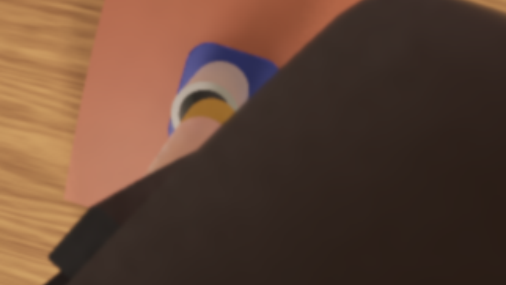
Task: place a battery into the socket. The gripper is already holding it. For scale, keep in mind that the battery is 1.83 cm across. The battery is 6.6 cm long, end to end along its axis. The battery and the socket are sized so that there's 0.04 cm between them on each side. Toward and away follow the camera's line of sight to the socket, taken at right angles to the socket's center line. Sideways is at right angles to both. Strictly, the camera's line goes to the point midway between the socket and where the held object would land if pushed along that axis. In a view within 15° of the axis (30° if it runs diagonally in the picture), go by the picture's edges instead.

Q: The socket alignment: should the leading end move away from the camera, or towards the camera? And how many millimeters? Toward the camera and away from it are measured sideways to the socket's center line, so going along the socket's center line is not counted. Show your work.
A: Leading end at (212, 125), socket at (204, 115)
Gap along the axis ≈ 15.7 mm
Pushed straight in, it lands at (218, 112)
Its miss has a component of 9.0 px towards the camera
Scale that way ≈ 2.72 px/mm
Offset = 9.0 / 2.72 = 3.3 mm
So: 3.3 mm away
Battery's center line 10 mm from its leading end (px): (207, 134)
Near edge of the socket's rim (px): (217, 92)
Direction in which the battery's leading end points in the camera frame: [-0.03, -0.38, 0.93]
